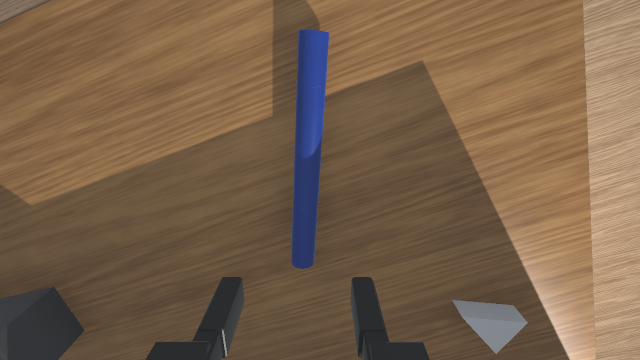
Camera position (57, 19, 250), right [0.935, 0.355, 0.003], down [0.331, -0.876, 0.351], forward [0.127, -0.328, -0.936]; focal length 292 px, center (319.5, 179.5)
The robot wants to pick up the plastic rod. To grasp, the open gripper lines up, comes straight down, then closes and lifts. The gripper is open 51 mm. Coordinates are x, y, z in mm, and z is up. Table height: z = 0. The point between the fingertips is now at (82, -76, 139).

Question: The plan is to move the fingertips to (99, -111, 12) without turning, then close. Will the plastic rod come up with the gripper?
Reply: Yes.

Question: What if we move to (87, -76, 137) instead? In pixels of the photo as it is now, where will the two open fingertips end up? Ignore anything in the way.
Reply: (255, 289) and (361, 289)

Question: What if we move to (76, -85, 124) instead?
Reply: (235, 279) and (331, 279)
